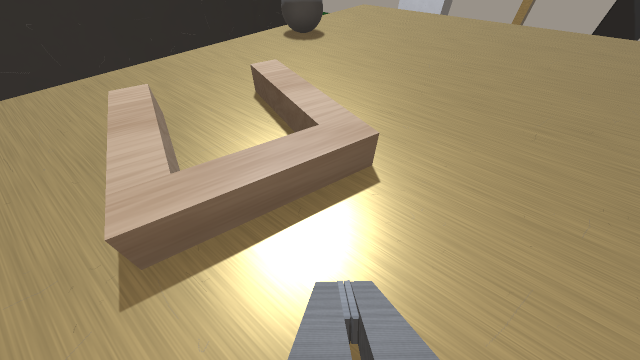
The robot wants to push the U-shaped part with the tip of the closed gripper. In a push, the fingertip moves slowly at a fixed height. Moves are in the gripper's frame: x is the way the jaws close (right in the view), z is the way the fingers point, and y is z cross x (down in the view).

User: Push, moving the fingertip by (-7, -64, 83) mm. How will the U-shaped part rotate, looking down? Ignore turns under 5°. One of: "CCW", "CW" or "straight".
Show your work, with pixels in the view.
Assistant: The push goes from (343, 290) to (319, 132).
In the view, it goes mostly up.
The center of mass is at (239, 135).
The push's line passes right of the center of mass.
Pushing up, right of the center of mass, turns it counterclockwise.
Answer: CCW

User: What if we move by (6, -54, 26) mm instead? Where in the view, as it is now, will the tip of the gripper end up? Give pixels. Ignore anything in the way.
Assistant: (350, 145)

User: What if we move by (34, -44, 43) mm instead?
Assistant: (397, 164)
